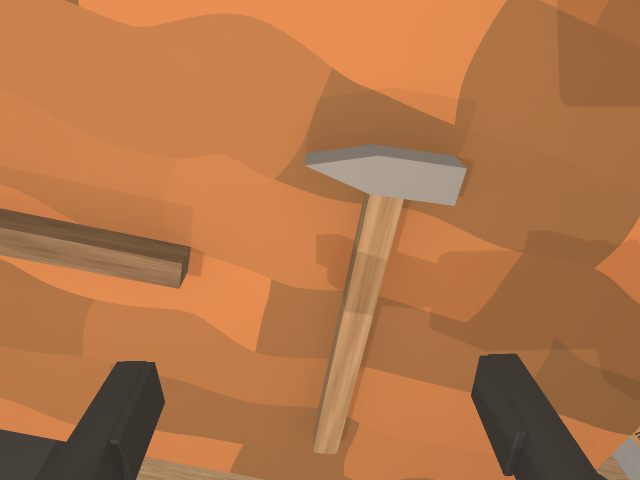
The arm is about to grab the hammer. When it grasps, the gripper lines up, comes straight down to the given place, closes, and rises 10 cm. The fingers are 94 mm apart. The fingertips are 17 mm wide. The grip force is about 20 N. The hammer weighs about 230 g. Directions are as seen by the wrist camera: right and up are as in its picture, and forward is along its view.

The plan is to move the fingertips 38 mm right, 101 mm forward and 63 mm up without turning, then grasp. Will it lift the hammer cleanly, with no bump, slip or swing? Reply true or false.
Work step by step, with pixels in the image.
Open fingertips: (302, 201) and (477, 199)
Their height above the table: 8 mm
Way in: clear.
The fingers overlap it by 12 mm from their tips.
Width at the pads: 45 mm
Once gripped, the pads press on it about 5° from head-on.
Weight: about 230 g
Center of mass: (387, 202), 9 mm horizontally from the middle of where it's gripped
The pads can hold that.
Answer: true

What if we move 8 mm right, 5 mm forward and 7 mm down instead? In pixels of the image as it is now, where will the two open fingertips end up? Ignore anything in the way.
(194, 399) and (494, 393)

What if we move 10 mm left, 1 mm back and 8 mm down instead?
(125, 408) and (441, 401)

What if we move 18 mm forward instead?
(180, 364) and (455, 358)

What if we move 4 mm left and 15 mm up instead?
(146, 330) and (460, 324)

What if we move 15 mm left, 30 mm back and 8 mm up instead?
(44, 388) and (456, 380)

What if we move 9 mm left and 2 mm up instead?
(131, 374) and (445, 367)

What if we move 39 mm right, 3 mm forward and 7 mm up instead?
(293, 354) and (599, 348)

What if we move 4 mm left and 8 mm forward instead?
(158, 373) and (452, 367)
